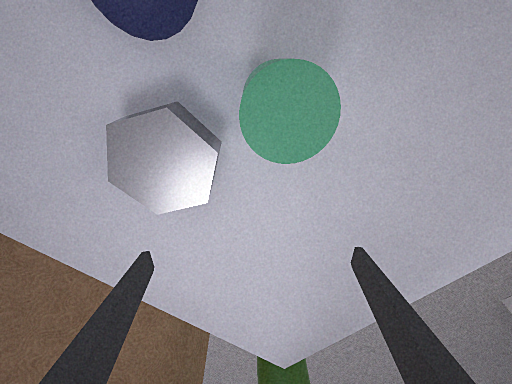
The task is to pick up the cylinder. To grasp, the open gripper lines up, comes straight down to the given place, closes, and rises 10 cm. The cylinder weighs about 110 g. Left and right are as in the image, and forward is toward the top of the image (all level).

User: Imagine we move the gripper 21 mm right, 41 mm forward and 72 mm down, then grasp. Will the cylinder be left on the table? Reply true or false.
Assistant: false

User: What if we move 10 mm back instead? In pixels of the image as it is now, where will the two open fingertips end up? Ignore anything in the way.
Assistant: [156, 275] and [348, 271]

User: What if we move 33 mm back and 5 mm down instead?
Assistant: [169, 297] and [336, 293]

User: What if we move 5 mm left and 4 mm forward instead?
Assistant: [137, 252] and [343, 247]
